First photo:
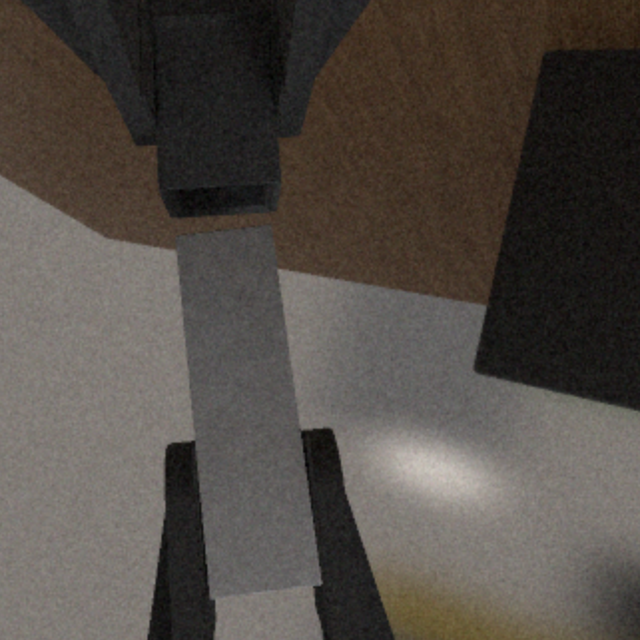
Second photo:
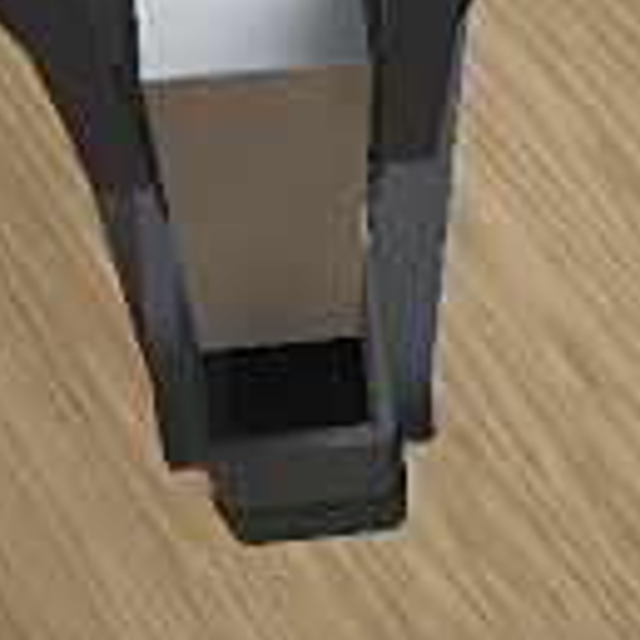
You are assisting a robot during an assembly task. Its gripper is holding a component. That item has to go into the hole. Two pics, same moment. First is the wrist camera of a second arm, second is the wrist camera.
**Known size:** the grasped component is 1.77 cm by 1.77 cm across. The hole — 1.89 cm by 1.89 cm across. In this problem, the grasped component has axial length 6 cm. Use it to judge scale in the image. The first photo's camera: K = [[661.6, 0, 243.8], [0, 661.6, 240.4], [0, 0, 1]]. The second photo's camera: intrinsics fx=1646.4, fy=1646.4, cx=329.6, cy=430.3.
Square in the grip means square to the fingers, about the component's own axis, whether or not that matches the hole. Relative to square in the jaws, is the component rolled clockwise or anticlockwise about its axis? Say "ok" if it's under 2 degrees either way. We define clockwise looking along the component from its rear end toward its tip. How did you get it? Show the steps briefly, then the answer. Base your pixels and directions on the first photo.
Across its tip, its midline runs from (179, 248) to (269, 237)
Square in the fingers, that would run from (179, 248) to (269, 237)
So it's rolled about 0°
=> ok

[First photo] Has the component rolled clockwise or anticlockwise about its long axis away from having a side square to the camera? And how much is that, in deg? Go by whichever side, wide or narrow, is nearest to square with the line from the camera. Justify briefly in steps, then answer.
Across its tip, its midline runs from (179, 248) to (269, 237)
Square to the camera, that would run from (179, 248) to (269, 237)
So it's rolled about 0°
=> 0 degrees

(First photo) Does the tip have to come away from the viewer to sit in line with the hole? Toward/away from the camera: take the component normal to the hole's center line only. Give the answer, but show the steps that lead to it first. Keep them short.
The first photo: tip at (225, 243), hole at (221, 201)
The second photo: tip at (271, 270), hole at (282, 352)
Let g be the gap along the axis, d the offset away from the first photo's camera, and s the offset to the right in the first photo
s ≈ 0.1 mm
In the first photo it looks 8.2 mm out along the axis: 0.96 g + 0.27 d = 8.2
In the second photo it looks 9.1 mm out along the axis: 0.27 g - 0.94 d - 0.19 s = 9.1
Solving: g = 10.4 mm, d = -6.7 mm
=> yes

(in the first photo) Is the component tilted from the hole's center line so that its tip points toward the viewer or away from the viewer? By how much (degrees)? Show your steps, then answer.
Tip at (225, 243)
50 mm back along its center line: (257, 517)
If it were straight, that would be at (241, 515)
The difference has a component of 4.5 px toward the viewer
At about 1.12 px/mm, that's 4.5 / 1.12 = 4.0 mm
Its rear end leans asin(4.0 / 50) = 5° that way, so its tip points away from the viewer
=> 5 degrees away

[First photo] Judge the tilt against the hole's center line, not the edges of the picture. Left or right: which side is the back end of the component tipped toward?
Right

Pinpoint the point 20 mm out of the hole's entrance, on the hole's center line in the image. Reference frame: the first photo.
(227, 296)

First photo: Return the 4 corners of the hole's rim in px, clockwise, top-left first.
(171, 191), (268, 185), (265, 210), (180, 215)

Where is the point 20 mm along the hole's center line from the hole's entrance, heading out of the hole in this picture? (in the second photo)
(268, 303)

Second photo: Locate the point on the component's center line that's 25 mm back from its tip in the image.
(263, 171)

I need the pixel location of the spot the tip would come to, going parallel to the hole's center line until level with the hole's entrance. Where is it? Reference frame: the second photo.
(279, 297)

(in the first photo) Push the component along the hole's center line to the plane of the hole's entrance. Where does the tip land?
(222, 192)

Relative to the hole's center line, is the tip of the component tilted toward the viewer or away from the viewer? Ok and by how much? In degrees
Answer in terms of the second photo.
4 degrees toward

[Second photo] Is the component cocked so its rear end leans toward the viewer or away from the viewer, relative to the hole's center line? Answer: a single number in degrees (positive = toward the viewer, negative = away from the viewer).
-4
